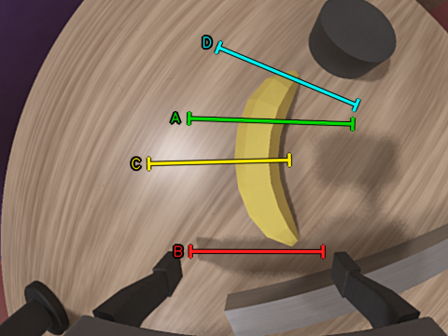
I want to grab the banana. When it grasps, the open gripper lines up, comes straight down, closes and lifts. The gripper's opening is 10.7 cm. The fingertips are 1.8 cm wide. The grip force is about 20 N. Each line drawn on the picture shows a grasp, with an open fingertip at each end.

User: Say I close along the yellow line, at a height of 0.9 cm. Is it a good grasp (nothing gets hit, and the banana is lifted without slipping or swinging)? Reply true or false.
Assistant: true
